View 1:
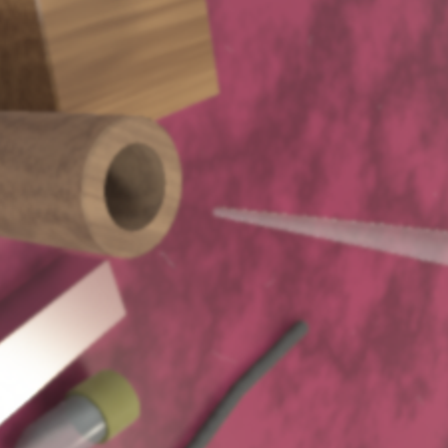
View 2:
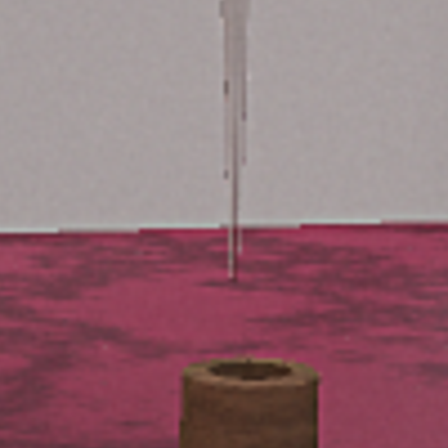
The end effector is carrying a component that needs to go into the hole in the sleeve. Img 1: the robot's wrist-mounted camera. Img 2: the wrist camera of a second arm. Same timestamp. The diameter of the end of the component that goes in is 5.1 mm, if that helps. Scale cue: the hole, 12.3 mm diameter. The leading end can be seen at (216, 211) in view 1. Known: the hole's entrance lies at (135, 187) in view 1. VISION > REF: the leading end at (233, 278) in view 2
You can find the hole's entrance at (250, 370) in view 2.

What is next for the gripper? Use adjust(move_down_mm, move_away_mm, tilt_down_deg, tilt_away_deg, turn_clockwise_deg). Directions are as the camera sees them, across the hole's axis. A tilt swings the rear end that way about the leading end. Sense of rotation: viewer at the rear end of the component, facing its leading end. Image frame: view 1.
adjust(-2.0, -1.9, -1, 0, 0)
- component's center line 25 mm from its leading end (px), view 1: (382, 237)
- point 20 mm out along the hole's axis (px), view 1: (251, 200)
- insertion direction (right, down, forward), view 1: [-0.80, -0.17, 0.57]
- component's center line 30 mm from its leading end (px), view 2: (236, 68)
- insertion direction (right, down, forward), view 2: [-0.02, 1.00, 0.06]
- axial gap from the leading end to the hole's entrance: 13.1 mm
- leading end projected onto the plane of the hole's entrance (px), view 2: (231, 369)
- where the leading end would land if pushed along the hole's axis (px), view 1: (143, 202)

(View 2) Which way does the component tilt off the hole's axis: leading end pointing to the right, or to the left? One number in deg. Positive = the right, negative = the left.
1

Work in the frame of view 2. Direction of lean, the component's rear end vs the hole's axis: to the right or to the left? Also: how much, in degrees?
left, 1°
